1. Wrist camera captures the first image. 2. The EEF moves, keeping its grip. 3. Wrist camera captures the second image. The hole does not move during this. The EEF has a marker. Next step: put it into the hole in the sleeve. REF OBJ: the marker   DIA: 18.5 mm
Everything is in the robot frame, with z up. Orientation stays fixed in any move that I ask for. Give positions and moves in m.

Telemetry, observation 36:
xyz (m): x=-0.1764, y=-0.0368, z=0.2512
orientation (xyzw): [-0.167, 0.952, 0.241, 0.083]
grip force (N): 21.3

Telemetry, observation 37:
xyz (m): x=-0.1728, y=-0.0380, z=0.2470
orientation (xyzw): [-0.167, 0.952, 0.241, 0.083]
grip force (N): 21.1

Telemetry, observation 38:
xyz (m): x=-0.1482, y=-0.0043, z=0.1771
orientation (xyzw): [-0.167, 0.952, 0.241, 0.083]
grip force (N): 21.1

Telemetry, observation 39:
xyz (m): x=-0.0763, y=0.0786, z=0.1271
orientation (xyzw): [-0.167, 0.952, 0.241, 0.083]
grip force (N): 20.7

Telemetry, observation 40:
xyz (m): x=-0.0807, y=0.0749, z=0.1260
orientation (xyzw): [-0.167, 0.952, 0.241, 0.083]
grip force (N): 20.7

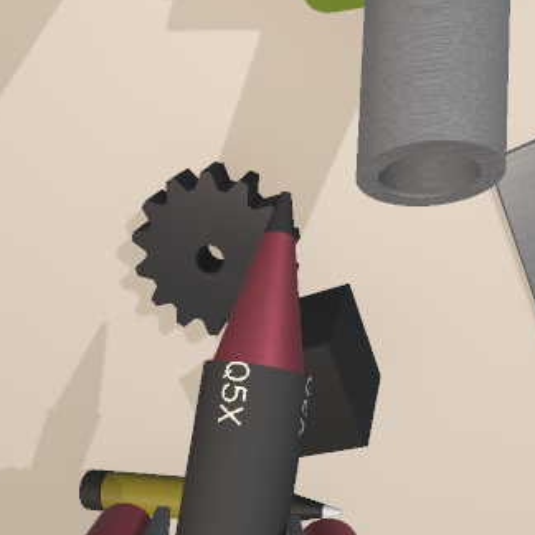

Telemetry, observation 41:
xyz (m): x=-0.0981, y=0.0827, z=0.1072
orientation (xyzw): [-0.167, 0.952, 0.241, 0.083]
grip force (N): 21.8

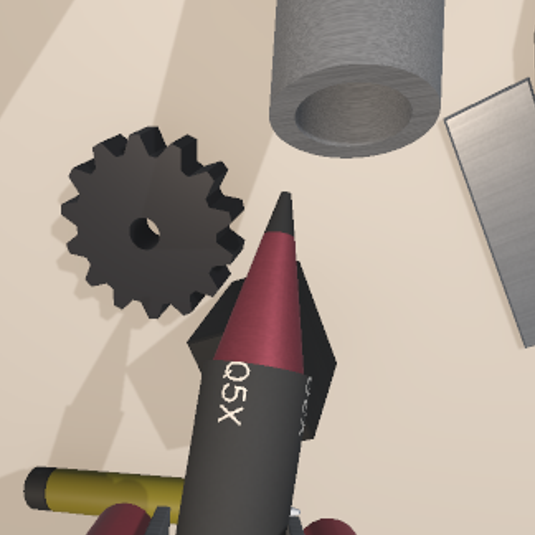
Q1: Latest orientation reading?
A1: [-0.167, 0.952, 0.241, 0.083]
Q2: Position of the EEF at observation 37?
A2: x=-0.1728, y=-0.0380, z=0.2470
